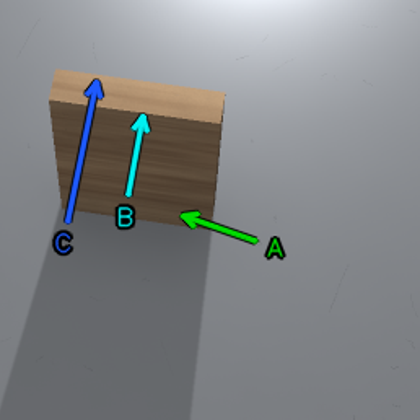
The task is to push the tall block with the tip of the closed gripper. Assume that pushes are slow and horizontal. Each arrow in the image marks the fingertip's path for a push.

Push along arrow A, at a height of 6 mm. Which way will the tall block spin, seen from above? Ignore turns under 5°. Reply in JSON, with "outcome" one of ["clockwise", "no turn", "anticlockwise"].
{"outcome": "no turn"}
